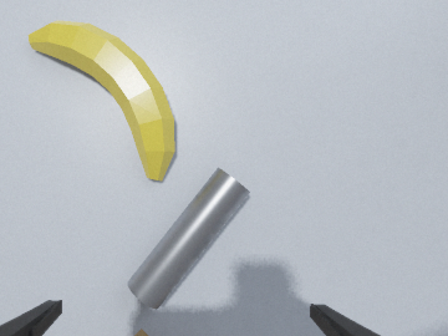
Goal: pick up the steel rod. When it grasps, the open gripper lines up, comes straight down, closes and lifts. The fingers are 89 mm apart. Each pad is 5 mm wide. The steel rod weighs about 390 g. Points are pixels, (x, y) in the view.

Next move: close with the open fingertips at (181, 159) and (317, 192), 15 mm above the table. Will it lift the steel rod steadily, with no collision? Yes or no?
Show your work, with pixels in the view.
Way in: clear.
The fingers overlap it by 10 mm from their tips.
They only catch its edge, so the first finger pushes it aside.
Answer: No
